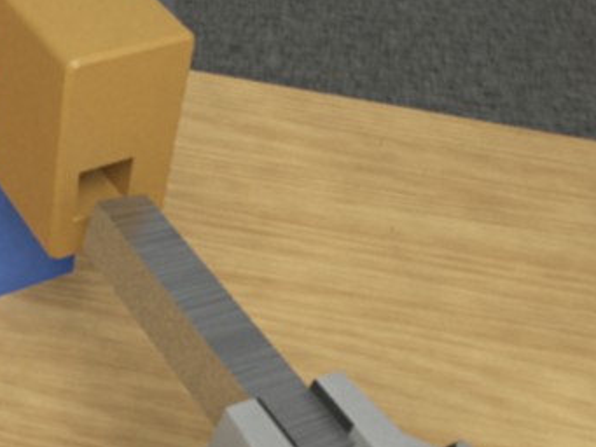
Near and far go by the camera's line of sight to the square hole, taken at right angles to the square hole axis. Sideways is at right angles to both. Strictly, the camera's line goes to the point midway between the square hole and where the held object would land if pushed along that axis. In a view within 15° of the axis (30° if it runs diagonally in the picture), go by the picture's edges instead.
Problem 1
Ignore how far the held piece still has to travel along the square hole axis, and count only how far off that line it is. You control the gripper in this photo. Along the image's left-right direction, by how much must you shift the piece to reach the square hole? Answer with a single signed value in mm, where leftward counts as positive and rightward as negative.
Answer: -3.7 mm
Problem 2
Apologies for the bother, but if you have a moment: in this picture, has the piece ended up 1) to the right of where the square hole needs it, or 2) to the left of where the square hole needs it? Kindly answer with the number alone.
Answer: 2
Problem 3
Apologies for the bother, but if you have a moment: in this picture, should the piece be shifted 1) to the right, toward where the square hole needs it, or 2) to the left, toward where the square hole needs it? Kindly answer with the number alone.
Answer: 1
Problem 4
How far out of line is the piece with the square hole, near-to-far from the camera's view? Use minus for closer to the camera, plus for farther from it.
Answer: +5.2 mm
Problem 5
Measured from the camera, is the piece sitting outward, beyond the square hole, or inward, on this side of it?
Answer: Outward
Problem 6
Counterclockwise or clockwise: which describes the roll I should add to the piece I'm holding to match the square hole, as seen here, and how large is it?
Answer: Counterclockwise, 10°.
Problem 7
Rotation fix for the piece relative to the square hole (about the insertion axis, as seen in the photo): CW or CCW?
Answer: CCW
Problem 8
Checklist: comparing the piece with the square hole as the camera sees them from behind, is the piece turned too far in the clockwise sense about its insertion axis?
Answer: Yes
